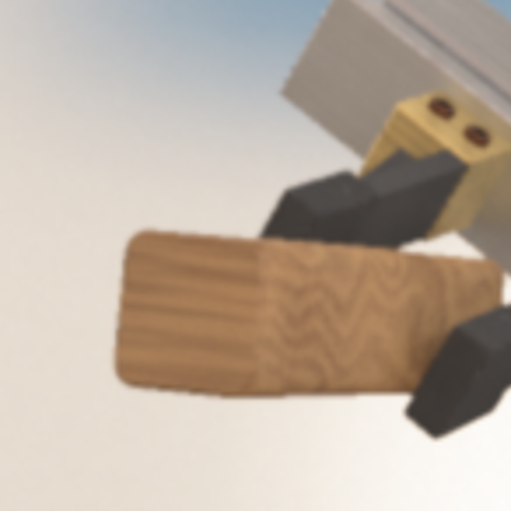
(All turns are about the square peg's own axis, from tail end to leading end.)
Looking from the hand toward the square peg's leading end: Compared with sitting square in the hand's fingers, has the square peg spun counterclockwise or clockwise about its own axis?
Clockwise
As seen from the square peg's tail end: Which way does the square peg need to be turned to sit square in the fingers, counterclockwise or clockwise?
Counterclockwise
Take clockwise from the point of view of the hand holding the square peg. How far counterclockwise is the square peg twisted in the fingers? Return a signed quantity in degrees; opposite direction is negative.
-32
